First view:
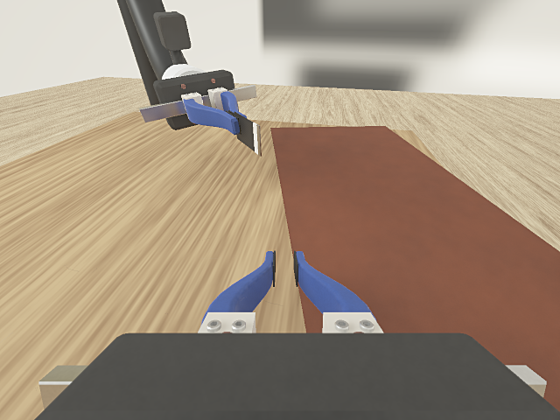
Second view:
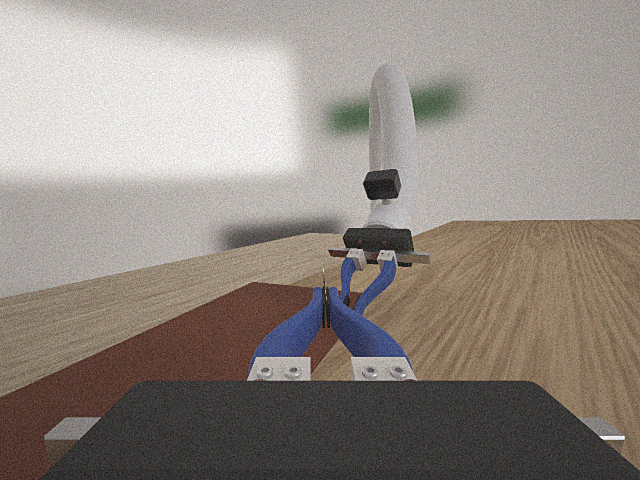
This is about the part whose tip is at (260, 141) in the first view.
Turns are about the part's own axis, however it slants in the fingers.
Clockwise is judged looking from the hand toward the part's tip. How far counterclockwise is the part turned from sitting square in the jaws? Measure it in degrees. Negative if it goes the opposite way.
+5

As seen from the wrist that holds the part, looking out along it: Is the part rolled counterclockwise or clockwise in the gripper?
Counterclockwise

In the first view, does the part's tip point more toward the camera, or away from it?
Toward

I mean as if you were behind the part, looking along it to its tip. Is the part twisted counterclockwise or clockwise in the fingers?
Counterclockwise
